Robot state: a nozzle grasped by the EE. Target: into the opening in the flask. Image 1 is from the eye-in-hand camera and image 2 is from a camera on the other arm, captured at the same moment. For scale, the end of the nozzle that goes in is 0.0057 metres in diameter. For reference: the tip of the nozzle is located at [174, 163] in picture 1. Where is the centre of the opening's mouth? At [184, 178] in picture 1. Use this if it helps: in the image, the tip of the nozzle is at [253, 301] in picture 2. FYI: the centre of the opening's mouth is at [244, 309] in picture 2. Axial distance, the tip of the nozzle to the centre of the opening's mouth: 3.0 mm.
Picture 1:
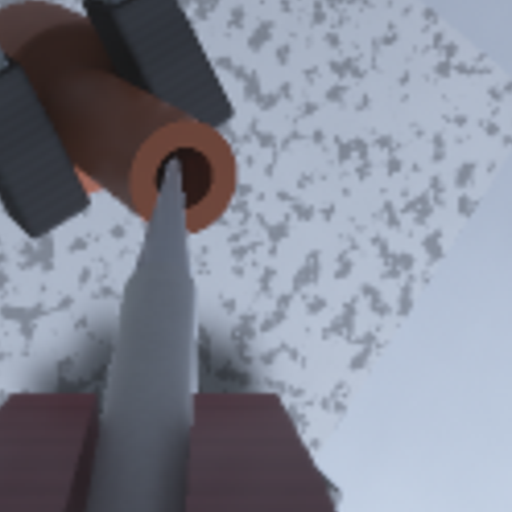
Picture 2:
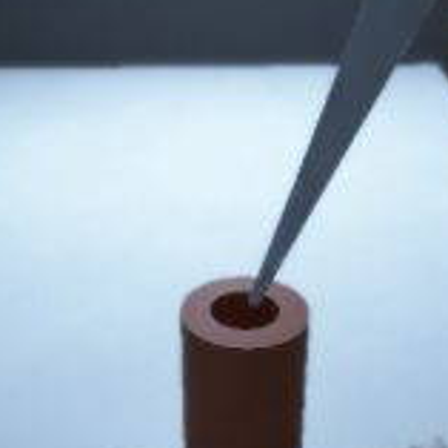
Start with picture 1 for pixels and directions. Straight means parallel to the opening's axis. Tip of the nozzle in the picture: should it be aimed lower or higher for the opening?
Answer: lower
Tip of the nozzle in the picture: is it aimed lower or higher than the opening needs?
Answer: higher
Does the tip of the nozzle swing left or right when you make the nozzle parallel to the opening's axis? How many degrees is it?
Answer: Left, 20°
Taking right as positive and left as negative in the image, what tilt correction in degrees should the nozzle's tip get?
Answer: -20°
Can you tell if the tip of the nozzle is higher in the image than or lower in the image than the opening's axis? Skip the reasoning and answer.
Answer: Higher
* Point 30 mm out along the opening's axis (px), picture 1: [284, 243]
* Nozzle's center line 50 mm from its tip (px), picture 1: [155, 342]
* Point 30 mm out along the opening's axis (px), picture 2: [249, 3]
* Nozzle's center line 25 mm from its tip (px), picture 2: [366, 65]
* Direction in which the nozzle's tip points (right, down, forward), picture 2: [-0.30, 0.77, 0.56]
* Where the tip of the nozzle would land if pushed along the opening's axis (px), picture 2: [253, 327]
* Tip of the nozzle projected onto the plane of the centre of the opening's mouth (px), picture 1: [165, 158]
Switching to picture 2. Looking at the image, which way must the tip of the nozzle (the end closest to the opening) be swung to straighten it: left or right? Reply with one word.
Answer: right
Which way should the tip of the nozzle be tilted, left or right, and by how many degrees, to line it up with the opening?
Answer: Right, 19 degrees
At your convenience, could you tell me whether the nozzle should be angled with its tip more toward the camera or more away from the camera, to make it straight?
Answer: Toward
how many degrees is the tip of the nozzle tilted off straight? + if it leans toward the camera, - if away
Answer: -6°
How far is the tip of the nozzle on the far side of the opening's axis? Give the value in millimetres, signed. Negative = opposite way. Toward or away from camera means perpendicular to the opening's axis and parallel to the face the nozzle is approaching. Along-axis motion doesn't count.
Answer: -3.1
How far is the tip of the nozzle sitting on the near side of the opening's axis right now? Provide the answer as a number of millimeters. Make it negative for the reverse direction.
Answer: 3.1
